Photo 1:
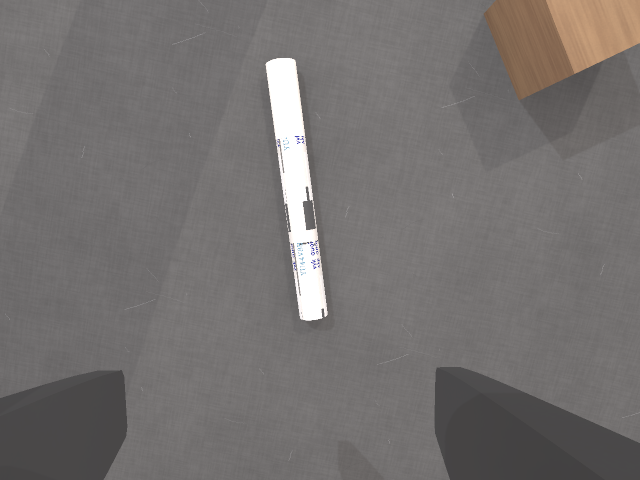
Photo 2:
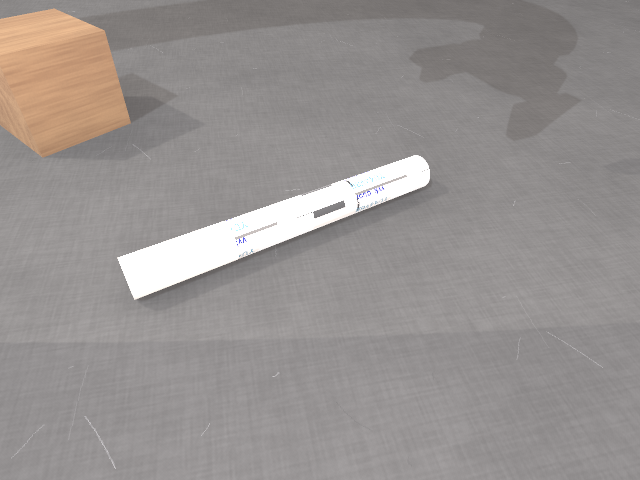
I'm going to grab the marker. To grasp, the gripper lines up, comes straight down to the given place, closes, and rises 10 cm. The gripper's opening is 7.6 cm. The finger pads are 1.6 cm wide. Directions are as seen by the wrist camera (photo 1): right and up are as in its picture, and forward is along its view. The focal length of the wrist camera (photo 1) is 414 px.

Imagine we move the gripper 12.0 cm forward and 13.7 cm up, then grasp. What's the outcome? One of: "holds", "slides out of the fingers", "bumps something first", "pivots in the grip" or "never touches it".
holds
